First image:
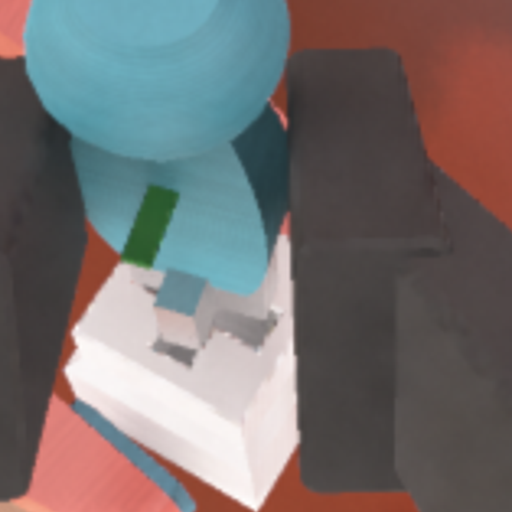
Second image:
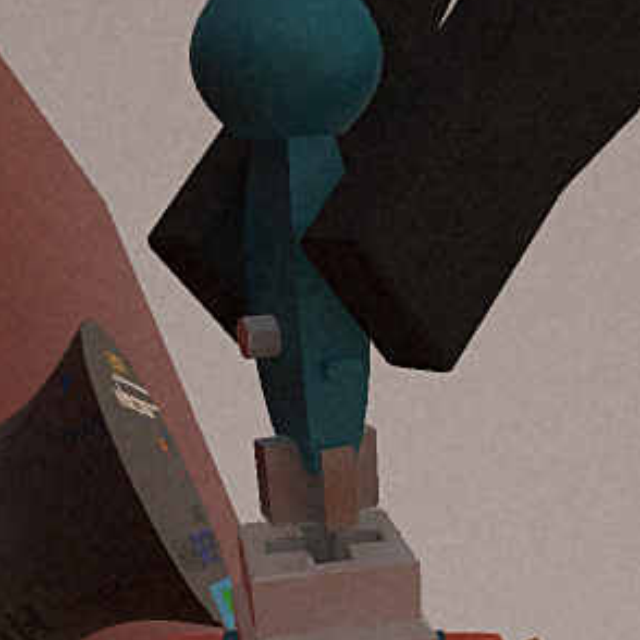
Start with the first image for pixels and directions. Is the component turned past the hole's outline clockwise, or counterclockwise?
counterclockwise
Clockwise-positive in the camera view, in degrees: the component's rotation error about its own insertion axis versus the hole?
-13°
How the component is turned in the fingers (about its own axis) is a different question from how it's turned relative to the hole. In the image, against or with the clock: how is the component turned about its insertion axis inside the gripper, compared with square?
with the clock
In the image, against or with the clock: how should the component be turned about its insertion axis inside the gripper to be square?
against the clock
